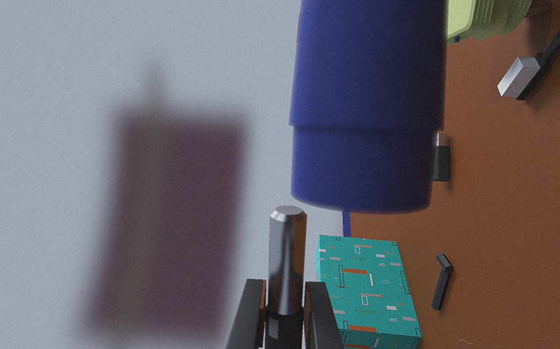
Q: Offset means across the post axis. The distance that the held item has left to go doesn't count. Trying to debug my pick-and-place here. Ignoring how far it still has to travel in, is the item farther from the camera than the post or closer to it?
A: Closer
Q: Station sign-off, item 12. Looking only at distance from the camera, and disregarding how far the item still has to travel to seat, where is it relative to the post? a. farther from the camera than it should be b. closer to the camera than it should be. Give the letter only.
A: b
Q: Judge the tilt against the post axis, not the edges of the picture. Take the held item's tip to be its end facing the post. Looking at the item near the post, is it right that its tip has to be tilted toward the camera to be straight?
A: No
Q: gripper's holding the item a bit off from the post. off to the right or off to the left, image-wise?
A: to the right
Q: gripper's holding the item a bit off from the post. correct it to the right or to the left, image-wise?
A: to the left
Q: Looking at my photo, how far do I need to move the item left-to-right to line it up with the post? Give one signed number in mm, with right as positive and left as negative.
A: -13.8 mm
